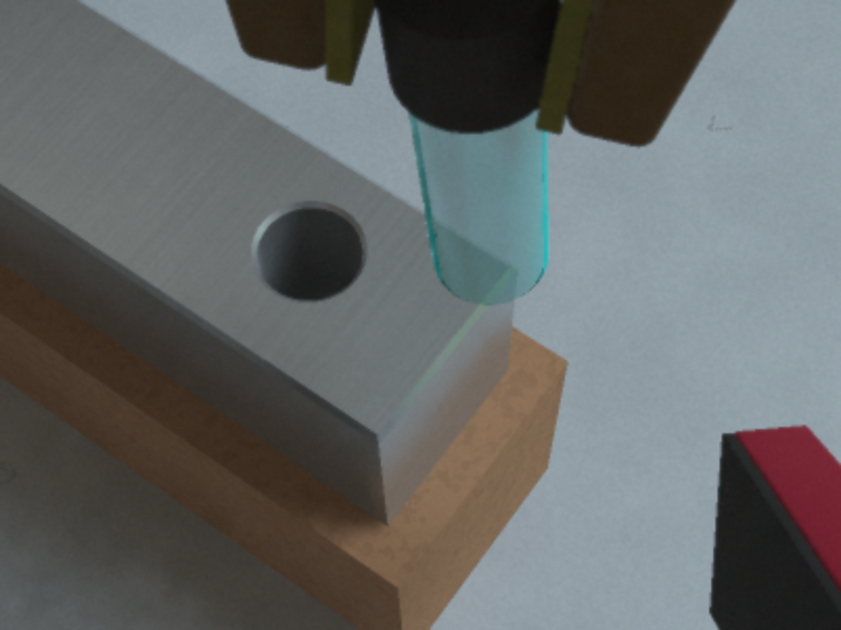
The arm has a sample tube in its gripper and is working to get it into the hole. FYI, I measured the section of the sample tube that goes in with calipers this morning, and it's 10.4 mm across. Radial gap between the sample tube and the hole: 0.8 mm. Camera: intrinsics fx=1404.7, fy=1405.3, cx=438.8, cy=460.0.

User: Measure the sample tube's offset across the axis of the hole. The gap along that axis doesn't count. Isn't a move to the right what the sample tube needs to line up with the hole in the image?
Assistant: No
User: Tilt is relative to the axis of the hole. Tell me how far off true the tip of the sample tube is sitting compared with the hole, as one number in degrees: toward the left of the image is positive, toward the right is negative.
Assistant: -4°
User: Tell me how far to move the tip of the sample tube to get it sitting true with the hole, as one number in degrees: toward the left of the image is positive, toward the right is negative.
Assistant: 4°
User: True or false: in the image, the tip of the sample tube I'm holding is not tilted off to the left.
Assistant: True
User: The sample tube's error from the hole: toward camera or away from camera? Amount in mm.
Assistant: Toward camera, 18.3 mm.
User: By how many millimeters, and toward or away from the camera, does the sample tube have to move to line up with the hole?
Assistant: 18.3 mm away from the camera.
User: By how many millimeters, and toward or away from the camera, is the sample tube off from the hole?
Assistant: 18.3 mm toward the camera.
